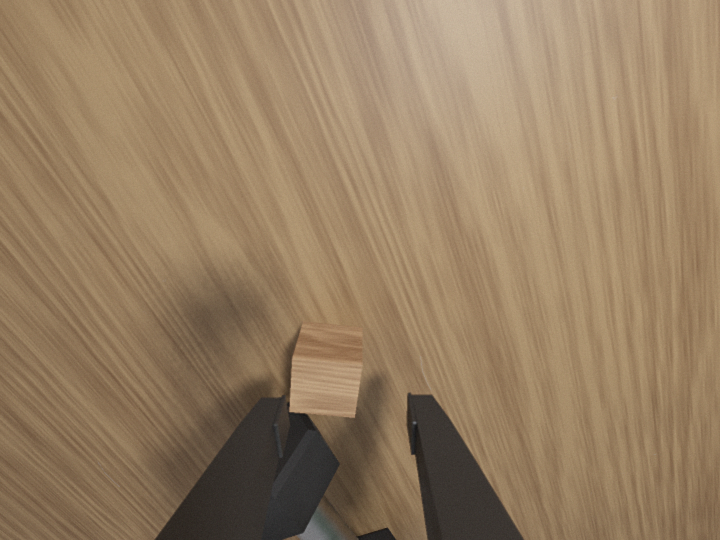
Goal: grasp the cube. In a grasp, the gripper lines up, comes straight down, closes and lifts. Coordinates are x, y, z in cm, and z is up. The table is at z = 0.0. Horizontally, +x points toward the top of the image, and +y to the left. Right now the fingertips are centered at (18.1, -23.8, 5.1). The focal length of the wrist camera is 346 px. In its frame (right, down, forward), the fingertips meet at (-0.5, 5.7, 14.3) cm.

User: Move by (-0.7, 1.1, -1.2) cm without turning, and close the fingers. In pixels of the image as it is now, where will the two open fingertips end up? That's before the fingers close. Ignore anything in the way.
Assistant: (271, 401) and (379, 399)

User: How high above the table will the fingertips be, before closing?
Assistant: 3.9 cm

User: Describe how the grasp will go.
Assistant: The fingers miss it, and close on air.

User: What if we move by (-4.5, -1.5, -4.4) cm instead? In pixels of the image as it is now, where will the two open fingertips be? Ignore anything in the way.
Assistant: (334, 412) and (419, 411)

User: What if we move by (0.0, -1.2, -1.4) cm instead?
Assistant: (319, 387) and (428, 384)

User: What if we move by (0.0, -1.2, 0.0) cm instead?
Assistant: (317, 410) and (436, 408)

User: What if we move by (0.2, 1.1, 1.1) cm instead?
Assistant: (253, 427) and (381, 425)

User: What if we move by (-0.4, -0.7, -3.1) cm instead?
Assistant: (314, 369) and (412, 367)

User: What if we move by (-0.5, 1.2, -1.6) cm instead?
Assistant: (270, 393) and (376, 391)
